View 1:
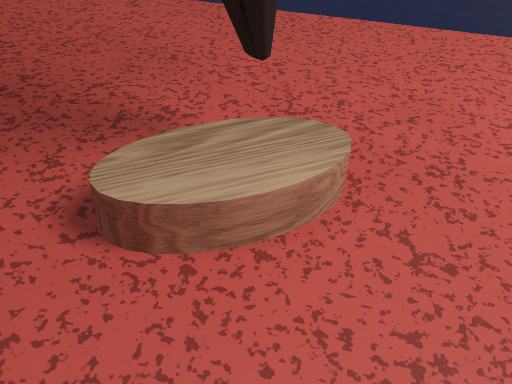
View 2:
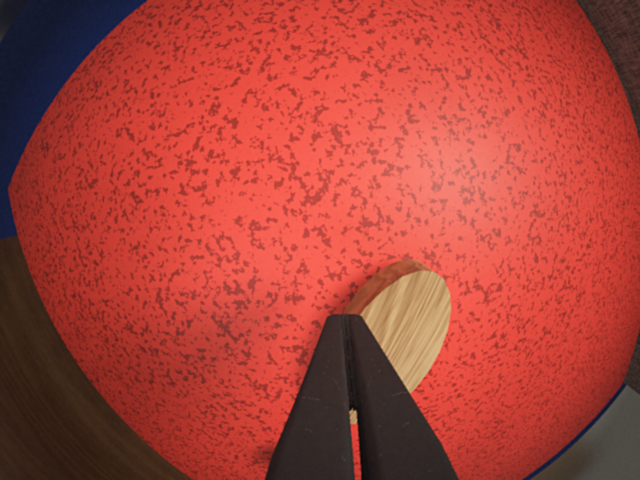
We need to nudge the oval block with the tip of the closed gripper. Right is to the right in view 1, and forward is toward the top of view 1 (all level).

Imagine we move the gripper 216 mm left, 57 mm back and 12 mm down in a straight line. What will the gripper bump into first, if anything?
Nothing
